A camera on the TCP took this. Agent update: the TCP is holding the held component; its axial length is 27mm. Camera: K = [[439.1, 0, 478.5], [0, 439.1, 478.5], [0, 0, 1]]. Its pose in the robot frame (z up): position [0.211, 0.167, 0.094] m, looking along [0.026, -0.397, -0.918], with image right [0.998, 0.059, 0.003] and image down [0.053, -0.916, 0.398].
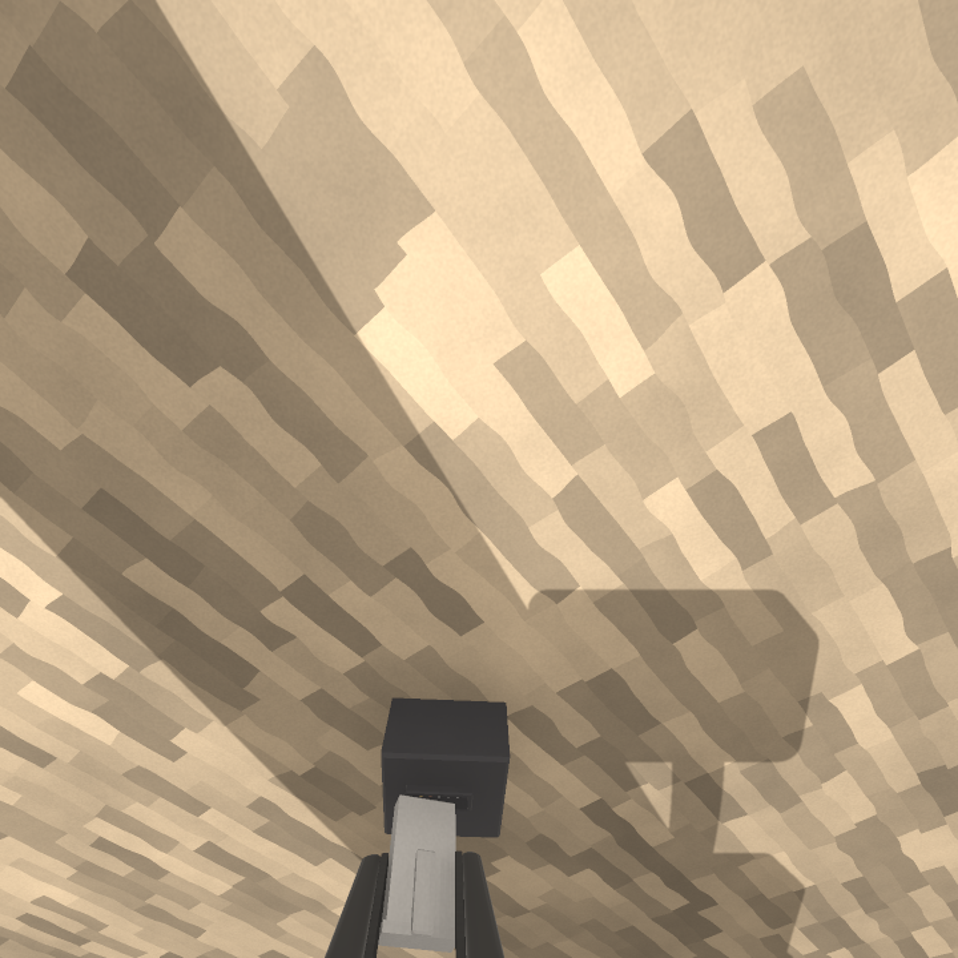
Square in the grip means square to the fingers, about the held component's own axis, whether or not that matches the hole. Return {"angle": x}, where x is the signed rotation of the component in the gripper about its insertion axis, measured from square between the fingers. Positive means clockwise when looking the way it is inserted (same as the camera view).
{"angle": 16}
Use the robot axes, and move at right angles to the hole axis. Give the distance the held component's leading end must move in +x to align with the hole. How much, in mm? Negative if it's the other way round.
3.6
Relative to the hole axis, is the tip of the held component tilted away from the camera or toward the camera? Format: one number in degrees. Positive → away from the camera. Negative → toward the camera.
0
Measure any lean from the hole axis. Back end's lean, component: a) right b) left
a
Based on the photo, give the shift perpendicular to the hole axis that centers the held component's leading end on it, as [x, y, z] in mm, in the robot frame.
[3.6, -0.1, 0.0]
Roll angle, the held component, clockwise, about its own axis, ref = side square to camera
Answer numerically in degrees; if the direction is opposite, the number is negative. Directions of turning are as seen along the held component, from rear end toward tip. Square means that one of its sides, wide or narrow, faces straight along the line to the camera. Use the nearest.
15
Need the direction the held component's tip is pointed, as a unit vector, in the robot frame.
[-0.05, 0.00, -1.00]
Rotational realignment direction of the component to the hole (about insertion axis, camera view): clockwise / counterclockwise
counterclockwise
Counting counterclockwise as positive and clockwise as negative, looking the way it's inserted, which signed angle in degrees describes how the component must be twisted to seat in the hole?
16°
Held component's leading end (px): (425, 804)
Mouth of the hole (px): (438, 802)
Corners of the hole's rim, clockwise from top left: (409, 795), (468, 797), (467, 809), (409, 807)
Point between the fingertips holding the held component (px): (421, 862)
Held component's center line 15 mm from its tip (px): (421, 871)
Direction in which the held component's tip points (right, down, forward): [-0.05, -0.40, 0.91]
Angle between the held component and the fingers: 21°
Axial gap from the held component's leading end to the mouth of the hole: 0.5 mm
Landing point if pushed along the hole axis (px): (425, 801)
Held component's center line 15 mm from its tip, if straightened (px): (418, 871)
